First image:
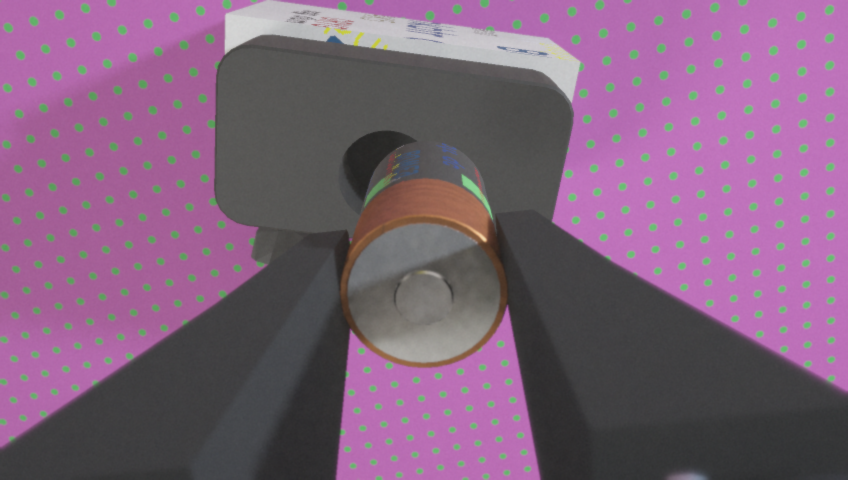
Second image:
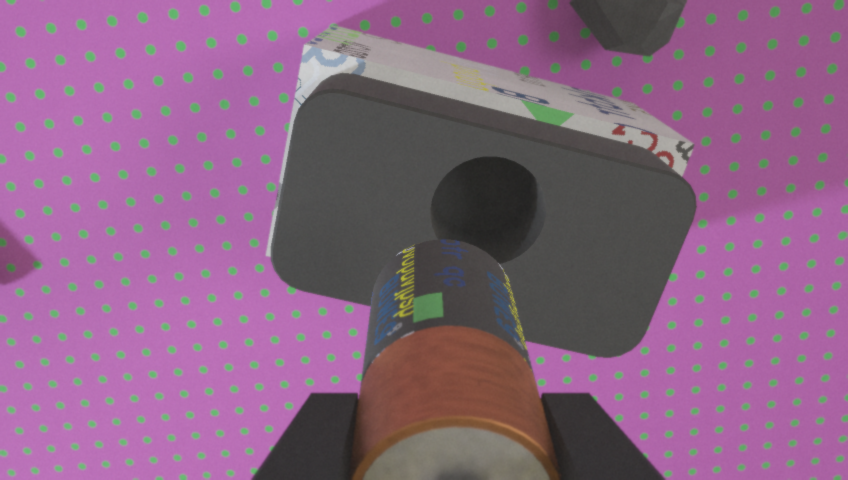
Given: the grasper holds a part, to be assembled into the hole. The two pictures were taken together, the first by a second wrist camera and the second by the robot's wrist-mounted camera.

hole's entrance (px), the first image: (387, 178)
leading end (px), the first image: (426, 198)
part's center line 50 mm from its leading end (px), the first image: (423, 295)
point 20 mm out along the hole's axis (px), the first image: (382, 203)
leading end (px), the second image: (442, 302)
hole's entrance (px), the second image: (488, 212)
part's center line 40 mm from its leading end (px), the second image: (451, 449)
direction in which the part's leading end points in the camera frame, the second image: [-0.01, -0.40, 0.92]
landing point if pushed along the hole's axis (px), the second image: (438, 234)
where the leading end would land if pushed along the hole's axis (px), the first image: (426, 155)
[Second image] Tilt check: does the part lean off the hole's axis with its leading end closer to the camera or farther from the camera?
closer
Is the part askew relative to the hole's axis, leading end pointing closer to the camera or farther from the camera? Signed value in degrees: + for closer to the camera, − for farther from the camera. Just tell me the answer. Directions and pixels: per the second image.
2
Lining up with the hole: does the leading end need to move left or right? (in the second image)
right
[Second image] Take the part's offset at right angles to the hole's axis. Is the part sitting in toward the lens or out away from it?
out
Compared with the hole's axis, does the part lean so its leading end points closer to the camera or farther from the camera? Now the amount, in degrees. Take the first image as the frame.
farther, 2°
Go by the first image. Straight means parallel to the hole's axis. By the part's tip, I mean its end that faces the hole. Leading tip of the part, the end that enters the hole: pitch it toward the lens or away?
Toward the lens
